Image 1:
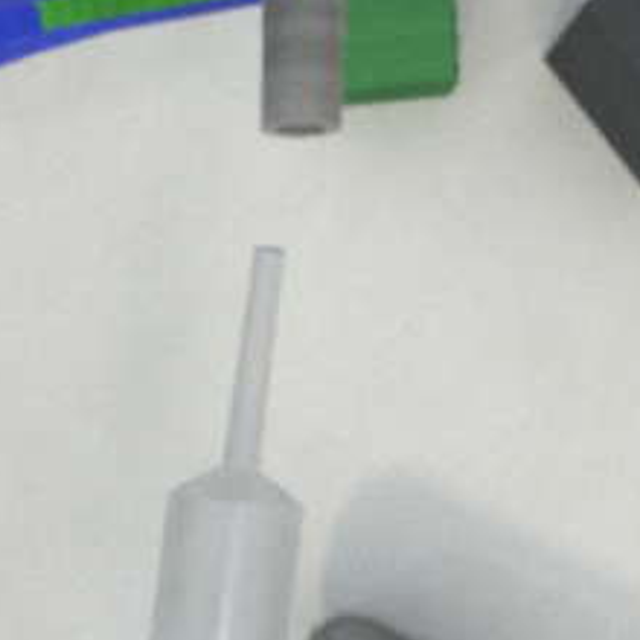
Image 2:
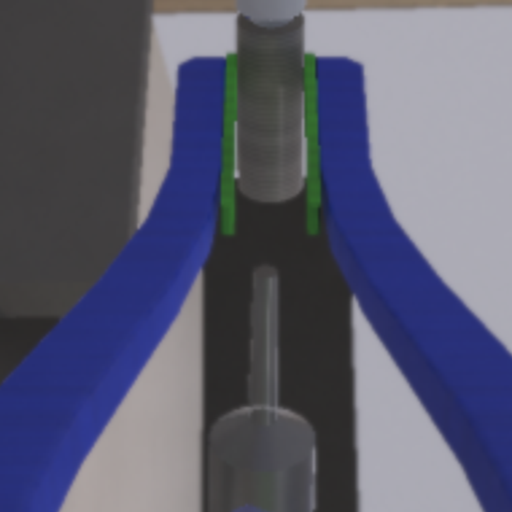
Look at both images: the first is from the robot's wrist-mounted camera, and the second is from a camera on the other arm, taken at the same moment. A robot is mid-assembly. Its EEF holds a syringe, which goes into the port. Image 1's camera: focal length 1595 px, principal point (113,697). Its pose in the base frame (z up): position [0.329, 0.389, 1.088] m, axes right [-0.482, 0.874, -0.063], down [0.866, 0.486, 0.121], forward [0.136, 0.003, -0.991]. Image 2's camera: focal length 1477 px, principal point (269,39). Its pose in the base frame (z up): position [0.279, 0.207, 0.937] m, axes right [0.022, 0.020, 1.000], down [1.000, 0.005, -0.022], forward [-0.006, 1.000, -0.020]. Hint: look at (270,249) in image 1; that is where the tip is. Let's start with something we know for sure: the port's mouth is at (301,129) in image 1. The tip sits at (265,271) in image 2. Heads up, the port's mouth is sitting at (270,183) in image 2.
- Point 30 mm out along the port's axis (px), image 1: (295,456)
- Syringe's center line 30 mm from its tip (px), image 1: (227,563)
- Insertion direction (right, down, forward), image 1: [0.00, -0.99, -0.15]
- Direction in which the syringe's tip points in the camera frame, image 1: [0.12, -0.98, -0.17]
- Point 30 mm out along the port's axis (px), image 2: (270,381)
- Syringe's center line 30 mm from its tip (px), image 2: (261,480)
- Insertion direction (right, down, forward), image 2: [0.00, -0.88, -0.48]
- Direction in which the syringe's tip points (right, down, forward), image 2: [0.02, -0.93, -0.37]
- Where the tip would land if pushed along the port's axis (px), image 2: (265,197)
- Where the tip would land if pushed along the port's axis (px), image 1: (271,131)
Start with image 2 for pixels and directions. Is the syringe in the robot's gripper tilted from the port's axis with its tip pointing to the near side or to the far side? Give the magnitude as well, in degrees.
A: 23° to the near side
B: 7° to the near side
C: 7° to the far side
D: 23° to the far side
C
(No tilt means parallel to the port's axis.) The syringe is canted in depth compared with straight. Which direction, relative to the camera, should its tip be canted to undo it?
Toward the camera
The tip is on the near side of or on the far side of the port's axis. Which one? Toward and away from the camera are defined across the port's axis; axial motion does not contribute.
Near side
